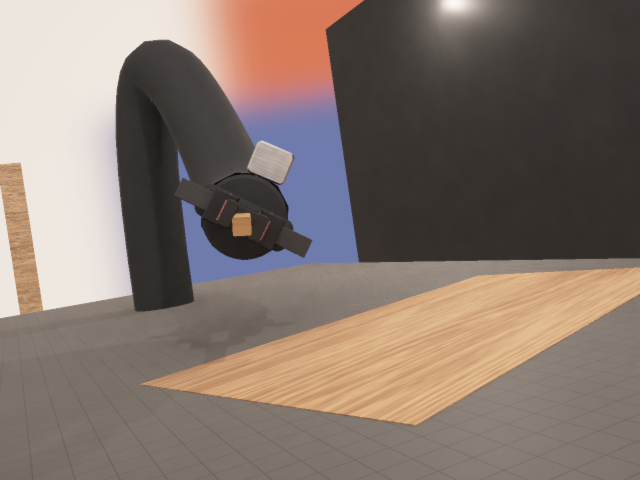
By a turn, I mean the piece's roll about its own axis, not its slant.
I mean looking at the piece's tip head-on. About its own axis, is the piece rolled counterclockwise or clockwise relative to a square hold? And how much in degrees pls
counterclockwise, 29°
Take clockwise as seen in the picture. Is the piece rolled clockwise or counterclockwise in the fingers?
counterclockwise
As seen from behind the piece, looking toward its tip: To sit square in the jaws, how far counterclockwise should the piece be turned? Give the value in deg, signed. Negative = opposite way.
29
